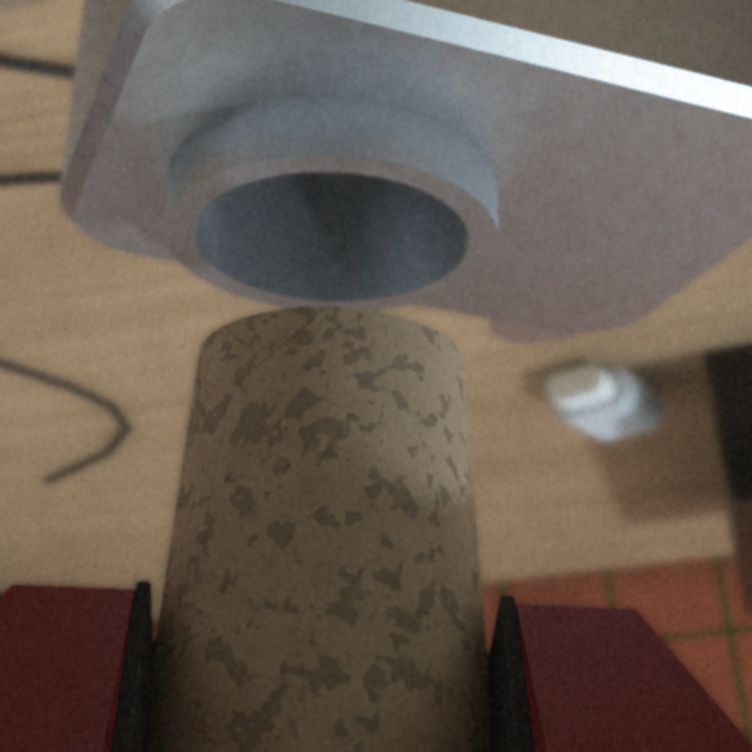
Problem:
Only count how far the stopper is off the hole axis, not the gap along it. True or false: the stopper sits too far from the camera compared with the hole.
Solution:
False
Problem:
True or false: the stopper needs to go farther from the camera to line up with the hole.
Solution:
True
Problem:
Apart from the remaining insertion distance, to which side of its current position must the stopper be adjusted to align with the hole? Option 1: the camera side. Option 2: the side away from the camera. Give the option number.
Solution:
2
